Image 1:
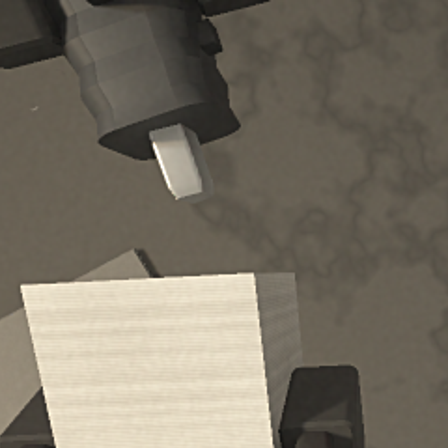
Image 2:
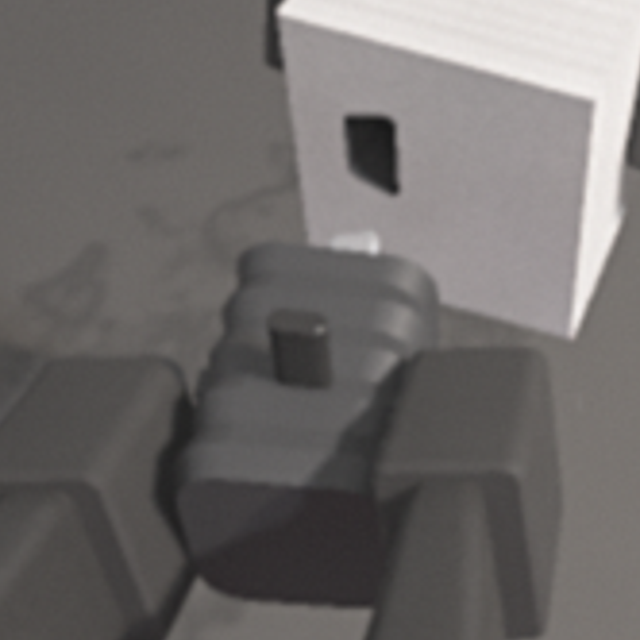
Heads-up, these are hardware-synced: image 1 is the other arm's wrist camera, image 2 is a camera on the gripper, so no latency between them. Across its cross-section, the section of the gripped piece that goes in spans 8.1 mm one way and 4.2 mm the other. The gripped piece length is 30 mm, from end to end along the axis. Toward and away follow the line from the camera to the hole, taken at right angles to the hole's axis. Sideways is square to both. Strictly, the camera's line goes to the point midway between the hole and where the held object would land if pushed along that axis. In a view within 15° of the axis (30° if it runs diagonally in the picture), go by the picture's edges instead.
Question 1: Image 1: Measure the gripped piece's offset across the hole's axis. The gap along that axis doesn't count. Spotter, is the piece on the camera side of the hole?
No
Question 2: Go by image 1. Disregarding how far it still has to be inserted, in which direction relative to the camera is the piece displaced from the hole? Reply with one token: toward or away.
away
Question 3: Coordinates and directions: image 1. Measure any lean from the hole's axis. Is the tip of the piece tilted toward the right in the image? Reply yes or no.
yes
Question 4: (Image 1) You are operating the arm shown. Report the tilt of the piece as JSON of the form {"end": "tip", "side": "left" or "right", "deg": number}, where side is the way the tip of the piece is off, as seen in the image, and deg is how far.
{"end": "tip", "side": "right", "deg": 13}
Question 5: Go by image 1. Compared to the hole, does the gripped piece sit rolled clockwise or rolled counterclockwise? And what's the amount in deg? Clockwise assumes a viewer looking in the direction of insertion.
Clockwise, 1 degree
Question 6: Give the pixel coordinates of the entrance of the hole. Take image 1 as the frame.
(219, 275)
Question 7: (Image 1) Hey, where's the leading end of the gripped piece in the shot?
(197, 197)
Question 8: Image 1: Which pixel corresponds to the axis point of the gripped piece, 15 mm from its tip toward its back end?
(152, 73)
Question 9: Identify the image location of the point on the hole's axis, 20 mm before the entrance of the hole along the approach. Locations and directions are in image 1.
(198, 106)
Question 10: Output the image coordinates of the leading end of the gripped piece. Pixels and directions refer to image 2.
(357, 258)
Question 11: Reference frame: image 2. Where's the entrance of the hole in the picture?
(371, 152)
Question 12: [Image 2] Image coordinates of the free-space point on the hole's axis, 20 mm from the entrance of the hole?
(275, 304)
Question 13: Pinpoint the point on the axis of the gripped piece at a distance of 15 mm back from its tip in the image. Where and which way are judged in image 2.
(327, 391)
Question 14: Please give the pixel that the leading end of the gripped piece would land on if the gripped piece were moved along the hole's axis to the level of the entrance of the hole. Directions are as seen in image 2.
(400, 185)
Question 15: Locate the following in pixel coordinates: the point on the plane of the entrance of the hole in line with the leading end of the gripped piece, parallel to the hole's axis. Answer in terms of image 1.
(207, 276)
